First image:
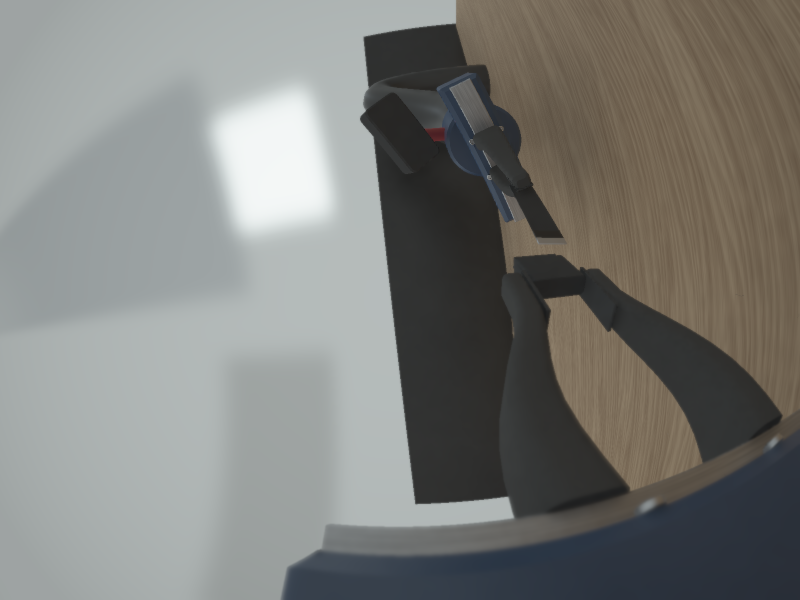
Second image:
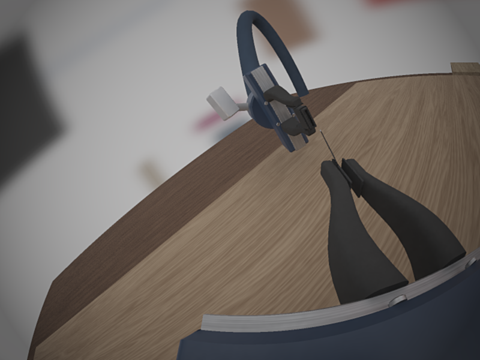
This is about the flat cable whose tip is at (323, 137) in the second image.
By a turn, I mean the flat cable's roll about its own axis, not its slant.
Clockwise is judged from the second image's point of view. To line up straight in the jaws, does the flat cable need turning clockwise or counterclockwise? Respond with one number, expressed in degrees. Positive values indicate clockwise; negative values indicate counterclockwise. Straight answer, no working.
+27.9
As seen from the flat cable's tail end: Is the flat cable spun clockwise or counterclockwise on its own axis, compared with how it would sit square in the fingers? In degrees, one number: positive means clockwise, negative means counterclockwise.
-27.9
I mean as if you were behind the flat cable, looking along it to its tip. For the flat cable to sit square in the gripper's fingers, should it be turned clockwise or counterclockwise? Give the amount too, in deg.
27.9° clockwise
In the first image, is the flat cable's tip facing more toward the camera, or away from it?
Toward
